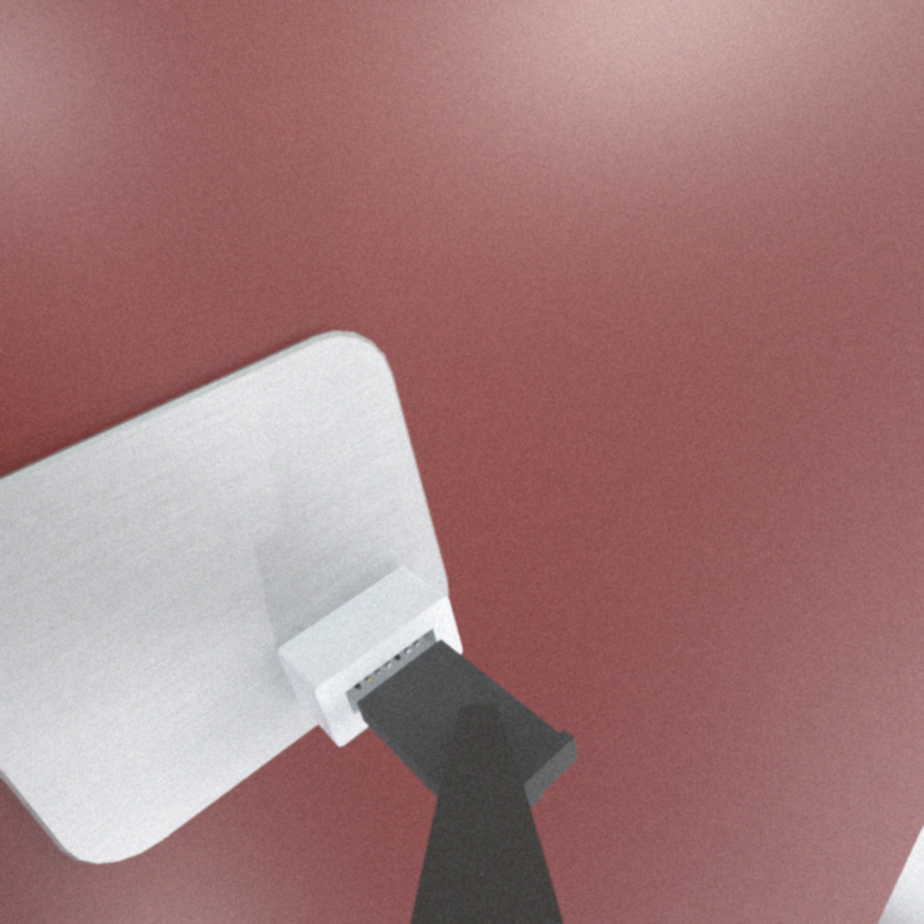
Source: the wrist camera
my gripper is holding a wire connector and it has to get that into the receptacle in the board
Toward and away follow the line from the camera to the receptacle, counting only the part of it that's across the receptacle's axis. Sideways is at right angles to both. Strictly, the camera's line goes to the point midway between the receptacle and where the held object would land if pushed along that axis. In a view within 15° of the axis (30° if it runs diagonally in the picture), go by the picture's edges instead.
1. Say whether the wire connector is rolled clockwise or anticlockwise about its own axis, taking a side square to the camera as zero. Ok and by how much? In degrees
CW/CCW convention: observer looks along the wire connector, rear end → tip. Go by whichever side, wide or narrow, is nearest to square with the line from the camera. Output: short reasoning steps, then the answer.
Across its tip, its midline runs from [358, 710] to [442, 647]
Square to the camera, that would run from [365, 720] to [436, 636]
So it's rolled about 20° clockwise
=> 20° clockwise

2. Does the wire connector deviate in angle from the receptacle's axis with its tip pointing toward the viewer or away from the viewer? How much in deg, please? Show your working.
If it were straight, the wire connector would be seen about 49° from end-on
It's seen about 51° from end-on
Its rear end leans 51 - 49 = 2° away from the viewer, so its tip points toward the viewer
=> 2° toward

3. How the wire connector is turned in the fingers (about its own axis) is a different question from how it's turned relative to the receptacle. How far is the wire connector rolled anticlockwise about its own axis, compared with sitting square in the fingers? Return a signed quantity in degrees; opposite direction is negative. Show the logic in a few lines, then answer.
Across its tip, its midline runs from [358, 710] to [442, 647]
Square in the fingers, that would run from [357, 703] to [443, 654]
So it's rolled about 11° anticlockwise
=> 11
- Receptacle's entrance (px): [394, 670]
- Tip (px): [402, 677]
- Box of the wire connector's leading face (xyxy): [355, 637, 445, 720]
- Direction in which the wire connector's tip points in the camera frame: [-0.64, -0.33, 0.70]
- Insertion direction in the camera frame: [-0.63, -0.30, 0.72]
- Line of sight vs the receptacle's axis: 48°
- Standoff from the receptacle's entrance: 2.2 mm
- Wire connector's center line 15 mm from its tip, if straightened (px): [460, 729]
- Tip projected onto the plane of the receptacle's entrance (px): [394, 671]
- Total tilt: 2°
